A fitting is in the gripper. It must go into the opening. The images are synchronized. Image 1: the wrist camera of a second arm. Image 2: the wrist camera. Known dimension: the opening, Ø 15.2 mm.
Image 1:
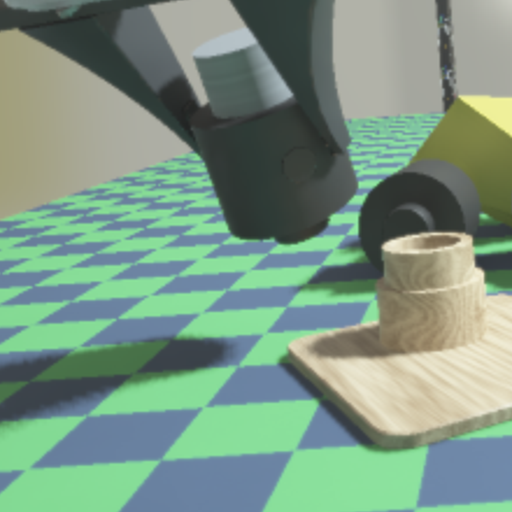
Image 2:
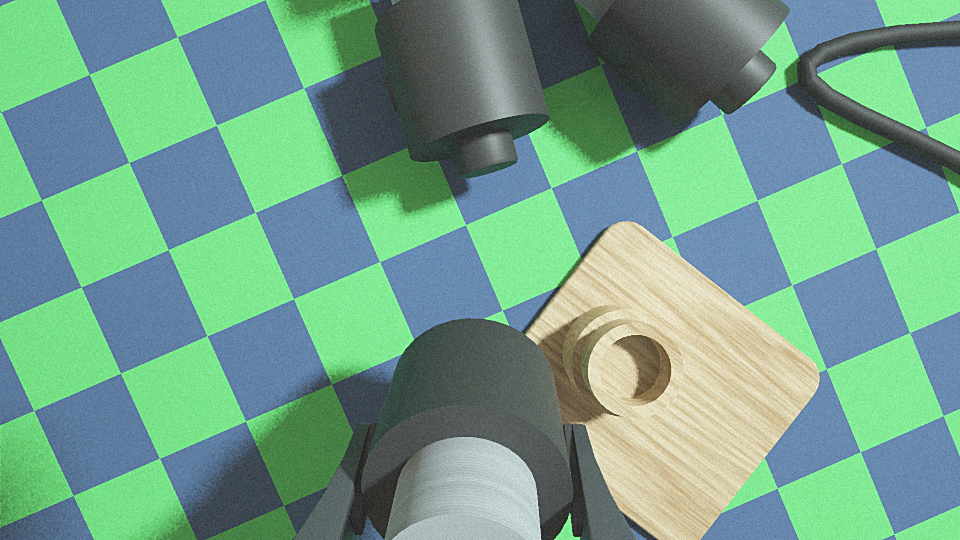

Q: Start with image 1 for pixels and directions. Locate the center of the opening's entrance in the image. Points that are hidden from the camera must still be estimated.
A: (427, 242)
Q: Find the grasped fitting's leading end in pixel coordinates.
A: (302, 230)
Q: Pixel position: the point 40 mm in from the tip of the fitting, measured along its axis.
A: (251, 78)
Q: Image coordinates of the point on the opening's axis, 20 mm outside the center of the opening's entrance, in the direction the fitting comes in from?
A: (421, 154)
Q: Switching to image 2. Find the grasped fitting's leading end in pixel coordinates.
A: (475, 372)
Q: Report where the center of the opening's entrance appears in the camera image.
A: (635, 370)
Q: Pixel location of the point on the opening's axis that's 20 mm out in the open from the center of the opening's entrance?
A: (668, 393)
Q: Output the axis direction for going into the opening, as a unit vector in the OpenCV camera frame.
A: [-0.02, -0.03, 1.00]
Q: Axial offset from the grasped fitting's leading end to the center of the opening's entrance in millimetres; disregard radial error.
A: 2.3 mm
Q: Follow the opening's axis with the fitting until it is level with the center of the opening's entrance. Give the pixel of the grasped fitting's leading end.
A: (474, 370)
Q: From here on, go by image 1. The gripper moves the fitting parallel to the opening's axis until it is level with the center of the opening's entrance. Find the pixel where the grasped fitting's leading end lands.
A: (303, 239)
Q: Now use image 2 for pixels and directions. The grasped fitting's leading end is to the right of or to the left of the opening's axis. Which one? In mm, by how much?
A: left, 34.0 mm
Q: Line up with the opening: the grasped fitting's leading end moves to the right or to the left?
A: right
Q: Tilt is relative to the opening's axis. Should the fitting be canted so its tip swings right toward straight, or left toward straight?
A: Left
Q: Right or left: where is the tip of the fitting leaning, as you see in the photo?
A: right
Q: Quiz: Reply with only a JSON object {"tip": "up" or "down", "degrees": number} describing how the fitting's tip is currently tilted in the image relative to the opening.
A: {"tip": "up", "degrees": 19.4}
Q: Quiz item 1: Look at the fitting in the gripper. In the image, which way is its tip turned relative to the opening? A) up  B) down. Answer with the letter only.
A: A
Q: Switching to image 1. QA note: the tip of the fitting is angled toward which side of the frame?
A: Right
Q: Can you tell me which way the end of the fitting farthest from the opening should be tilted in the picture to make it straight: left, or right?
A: Right
